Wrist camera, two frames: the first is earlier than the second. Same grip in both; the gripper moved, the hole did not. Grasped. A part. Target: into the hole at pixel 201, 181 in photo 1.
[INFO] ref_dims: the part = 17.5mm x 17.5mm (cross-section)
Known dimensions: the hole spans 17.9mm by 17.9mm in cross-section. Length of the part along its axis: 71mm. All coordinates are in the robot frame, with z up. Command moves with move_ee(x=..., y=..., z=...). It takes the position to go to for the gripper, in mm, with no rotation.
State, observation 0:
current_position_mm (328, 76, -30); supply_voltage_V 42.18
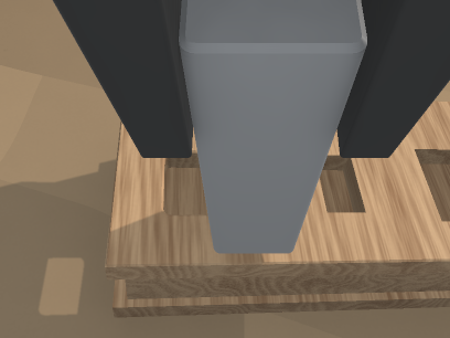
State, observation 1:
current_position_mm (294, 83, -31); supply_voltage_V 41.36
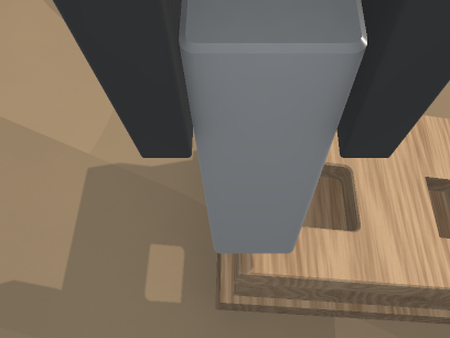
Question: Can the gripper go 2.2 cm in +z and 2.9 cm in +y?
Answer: move_ee(x=294, y=112, z=-9)
